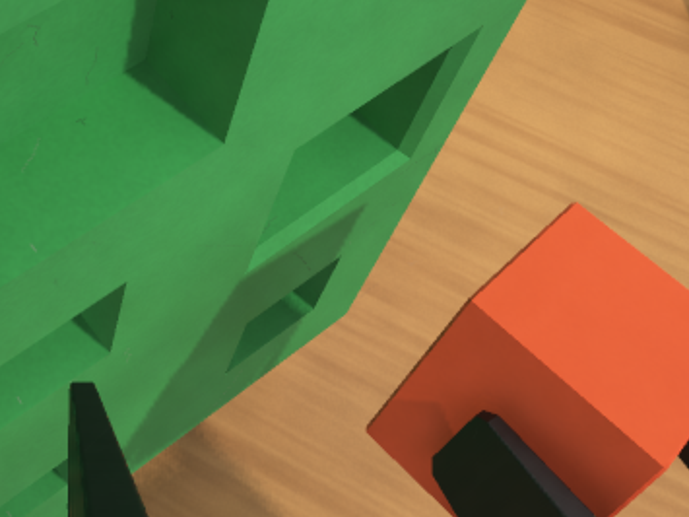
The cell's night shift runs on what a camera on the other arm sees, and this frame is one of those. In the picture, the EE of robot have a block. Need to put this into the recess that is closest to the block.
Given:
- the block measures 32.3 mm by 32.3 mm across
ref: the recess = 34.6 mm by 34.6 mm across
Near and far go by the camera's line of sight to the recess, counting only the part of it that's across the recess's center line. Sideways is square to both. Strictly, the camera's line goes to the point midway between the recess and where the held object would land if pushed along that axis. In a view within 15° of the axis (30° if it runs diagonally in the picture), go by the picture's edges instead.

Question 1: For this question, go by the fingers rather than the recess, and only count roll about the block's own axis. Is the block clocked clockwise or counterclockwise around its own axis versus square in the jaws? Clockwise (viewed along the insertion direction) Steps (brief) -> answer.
Across its leading end, its midline runs from [420, 374] to [522, 248]
Square in the fingers, that would run from [427, 367] to [515, 255]
So it's rolled about 8° clockwise
Answer: clockwise
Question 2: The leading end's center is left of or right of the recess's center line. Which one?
left
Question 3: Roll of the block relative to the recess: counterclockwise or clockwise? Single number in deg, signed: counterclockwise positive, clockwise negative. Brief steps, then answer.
Across its leading end, its midline runs from [420, 374] to [522, 248]
Matched to the recess, that would run from [437, 357] to [504, 265]
So it's rolled about 17° clockwise
Answer: -17
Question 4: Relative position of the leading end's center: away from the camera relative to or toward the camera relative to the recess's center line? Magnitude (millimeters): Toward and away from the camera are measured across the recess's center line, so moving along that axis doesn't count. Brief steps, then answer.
Leading end at [468, 314], recess at [359, 154]
Gap along the axis ≈ 27.4 mm
Pushed straight in, it lands at [336, 178]
Its miss has a component of 2.0 px away from the camera
Scale that way ≈ 1.58 px/mm
Offset = 2.0 / 1.58 = 1.3 mm
Answer: away, 1.3 mm
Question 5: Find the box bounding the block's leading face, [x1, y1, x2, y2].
[366, 203, 570, 426]
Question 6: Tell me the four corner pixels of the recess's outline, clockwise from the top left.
[302, 150], [470, 39], [405, 158], [256, 262]
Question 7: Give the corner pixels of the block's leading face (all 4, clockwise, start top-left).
[468, 298], [570, 203], [469, 327], [366, 426]
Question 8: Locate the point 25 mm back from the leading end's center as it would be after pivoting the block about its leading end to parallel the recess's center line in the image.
[608, 458]
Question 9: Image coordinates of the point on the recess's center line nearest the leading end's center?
[494, 290]
